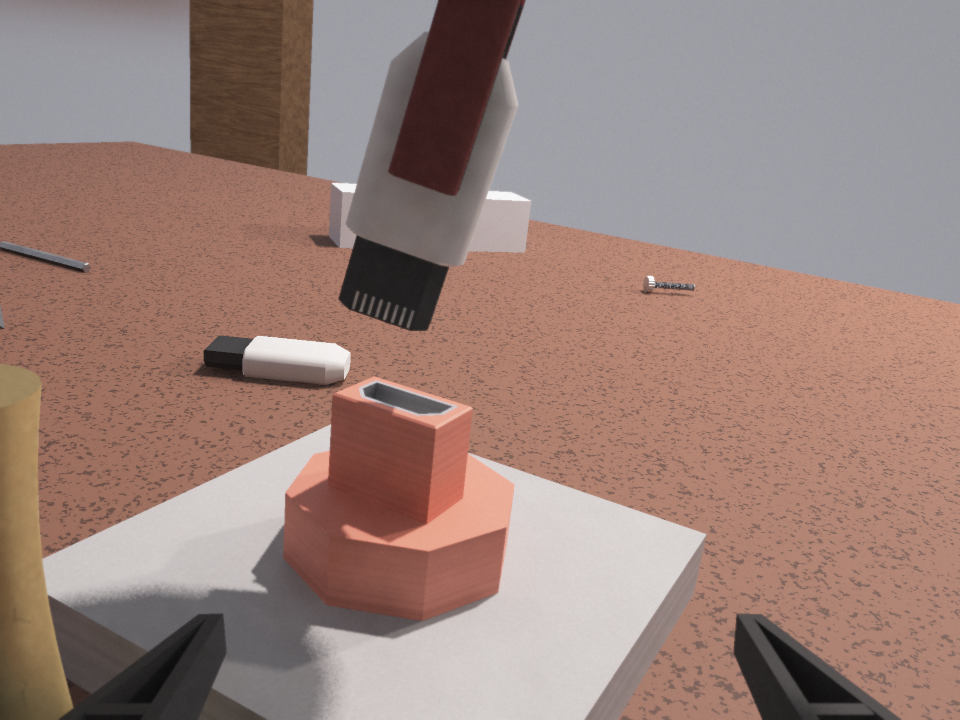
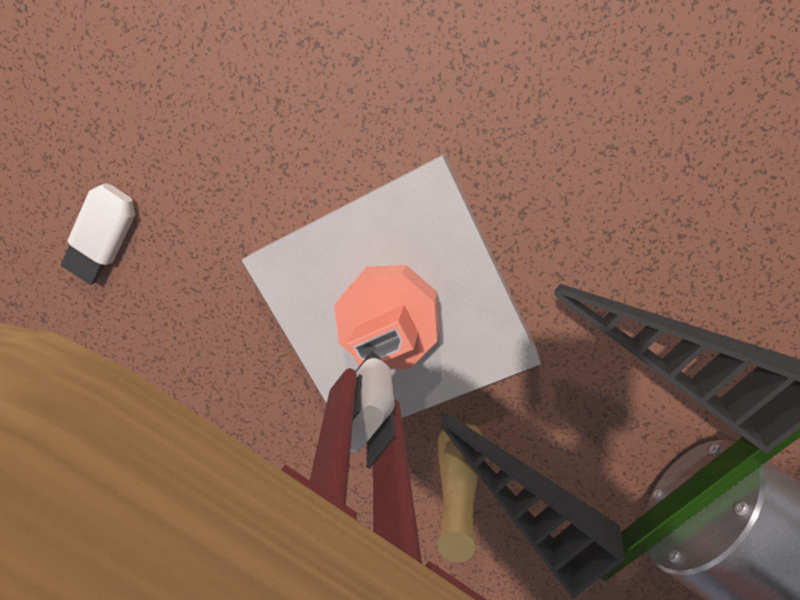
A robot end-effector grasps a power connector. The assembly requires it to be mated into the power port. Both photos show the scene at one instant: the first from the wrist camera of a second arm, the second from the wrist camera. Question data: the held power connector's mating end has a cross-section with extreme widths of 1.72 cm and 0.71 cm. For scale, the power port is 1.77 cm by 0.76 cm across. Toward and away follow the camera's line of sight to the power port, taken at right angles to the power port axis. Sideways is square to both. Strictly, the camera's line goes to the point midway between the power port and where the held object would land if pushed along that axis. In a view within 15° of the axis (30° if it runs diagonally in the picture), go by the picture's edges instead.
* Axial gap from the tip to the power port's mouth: 16.2 mm
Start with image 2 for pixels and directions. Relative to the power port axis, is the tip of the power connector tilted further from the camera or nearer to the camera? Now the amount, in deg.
12 degrees further
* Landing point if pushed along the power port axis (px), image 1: (377, 396)
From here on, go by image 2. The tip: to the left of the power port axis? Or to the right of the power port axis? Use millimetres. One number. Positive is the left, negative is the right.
1.2
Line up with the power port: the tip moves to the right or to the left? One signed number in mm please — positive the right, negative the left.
1.2
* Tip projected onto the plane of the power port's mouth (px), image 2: (372, 355)
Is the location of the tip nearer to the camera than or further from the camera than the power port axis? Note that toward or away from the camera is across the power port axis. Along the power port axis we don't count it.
Further
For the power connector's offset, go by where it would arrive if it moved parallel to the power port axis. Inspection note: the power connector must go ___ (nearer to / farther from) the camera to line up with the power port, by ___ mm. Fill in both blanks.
Nearer to, 4.7 mm
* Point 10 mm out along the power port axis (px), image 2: (375, 357)
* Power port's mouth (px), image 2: (379, 347)
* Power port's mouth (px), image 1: (402, 399)
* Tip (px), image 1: (383, 314)
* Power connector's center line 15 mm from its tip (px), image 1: (406, 239)
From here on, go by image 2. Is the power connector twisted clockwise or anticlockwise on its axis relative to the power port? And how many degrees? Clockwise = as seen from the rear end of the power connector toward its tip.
25 degrees anticlockwise
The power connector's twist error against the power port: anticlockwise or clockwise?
The twist error is anticlockwise.
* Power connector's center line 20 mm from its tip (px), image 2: (364, 392)
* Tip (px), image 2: (364, 373)
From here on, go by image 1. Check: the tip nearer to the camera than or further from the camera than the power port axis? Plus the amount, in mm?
0.6 mm further
